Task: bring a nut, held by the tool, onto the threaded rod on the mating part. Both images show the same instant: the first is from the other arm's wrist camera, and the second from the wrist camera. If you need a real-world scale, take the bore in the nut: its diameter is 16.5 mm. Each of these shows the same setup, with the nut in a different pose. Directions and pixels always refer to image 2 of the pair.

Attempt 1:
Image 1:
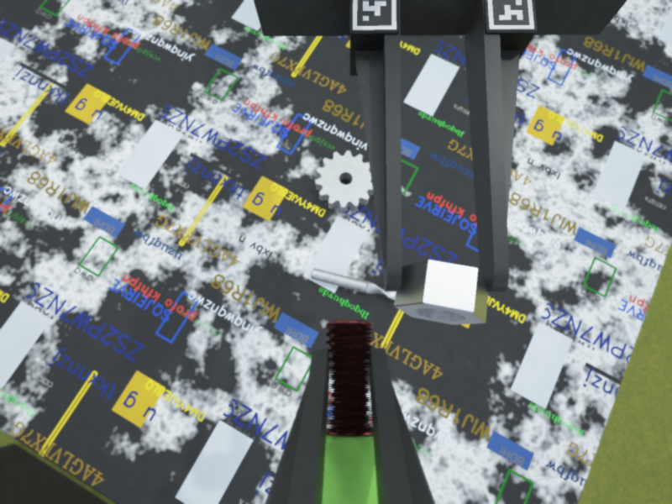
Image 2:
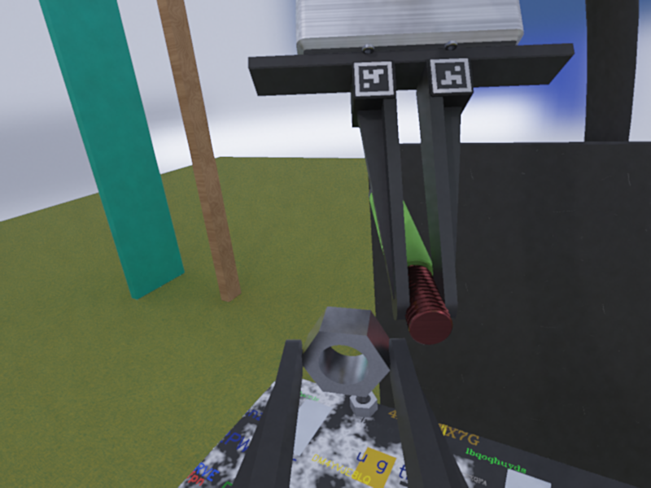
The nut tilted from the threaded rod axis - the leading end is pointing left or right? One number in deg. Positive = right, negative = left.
10

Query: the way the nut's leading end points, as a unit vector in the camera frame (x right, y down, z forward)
[0.19, -0.44, 0.88]

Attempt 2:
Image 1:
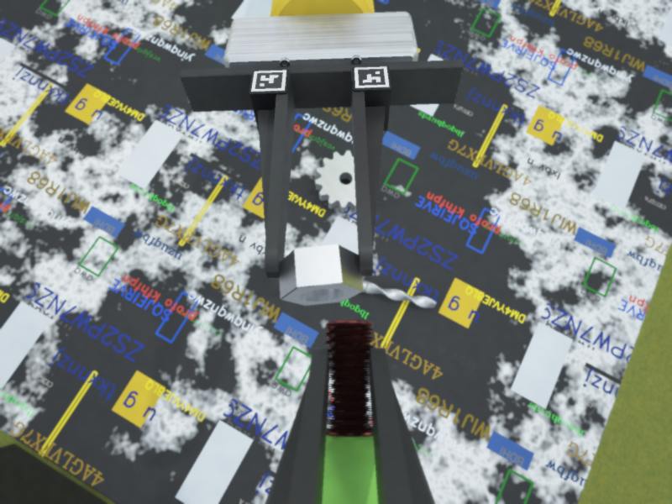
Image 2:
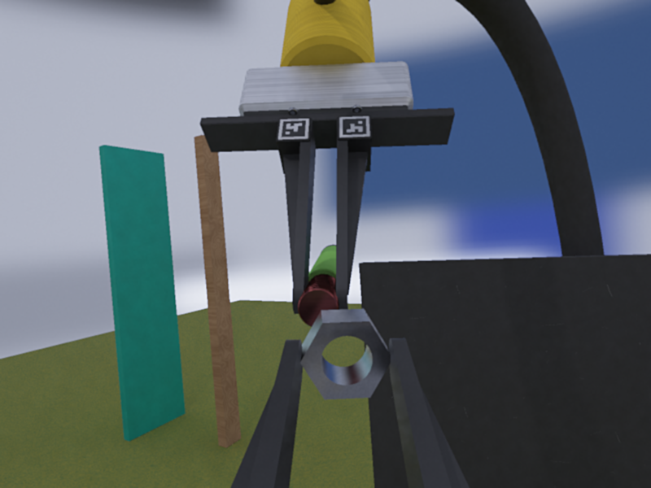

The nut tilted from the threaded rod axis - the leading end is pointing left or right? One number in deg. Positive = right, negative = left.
-6

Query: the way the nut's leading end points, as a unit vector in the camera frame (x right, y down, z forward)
[-0.04, -0.14, 0.99]

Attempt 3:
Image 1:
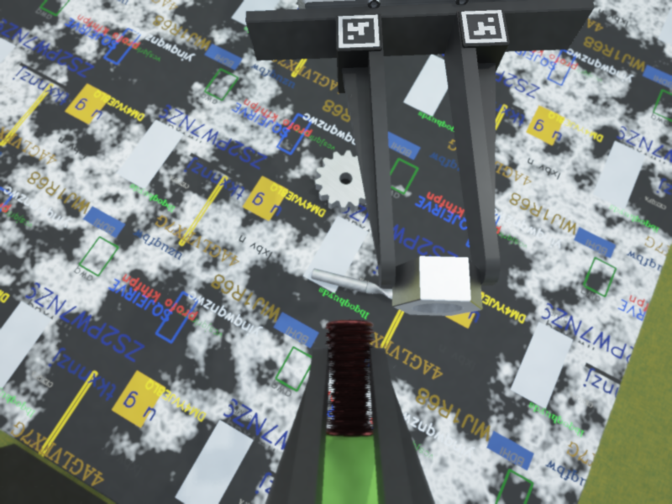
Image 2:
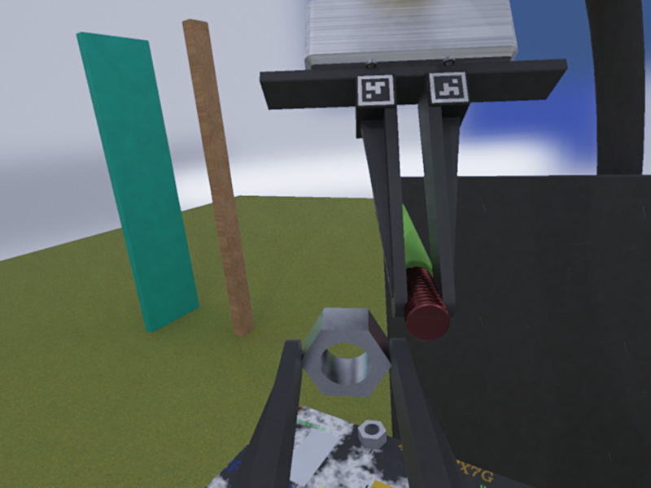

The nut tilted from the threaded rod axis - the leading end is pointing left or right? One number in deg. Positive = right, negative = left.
2

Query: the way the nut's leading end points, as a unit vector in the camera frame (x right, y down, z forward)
[0.09, -0.37, 0.93]

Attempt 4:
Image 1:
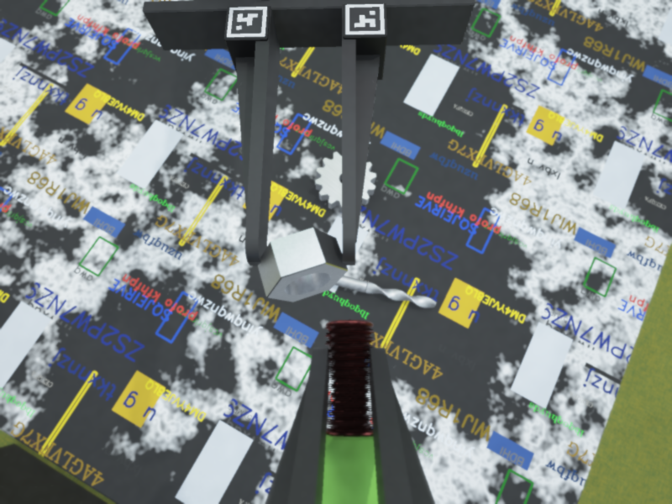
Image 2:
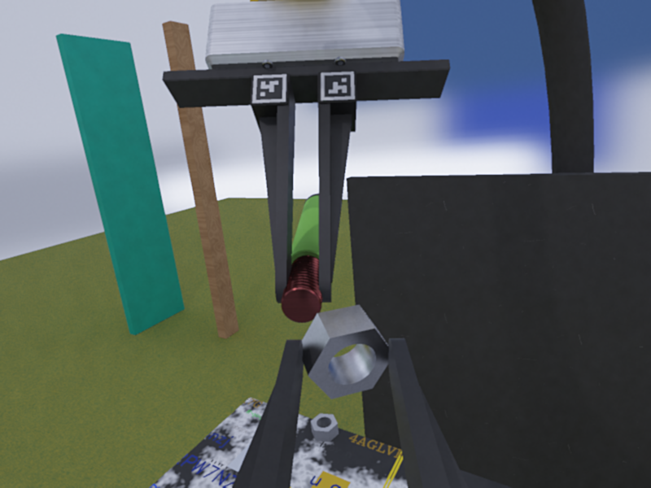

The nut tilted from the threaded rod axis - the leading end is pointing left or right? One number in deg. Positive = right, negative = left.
-20

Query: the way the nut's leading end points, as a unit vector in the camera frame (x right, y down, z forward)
[-0.30, -0.42, 0.86]
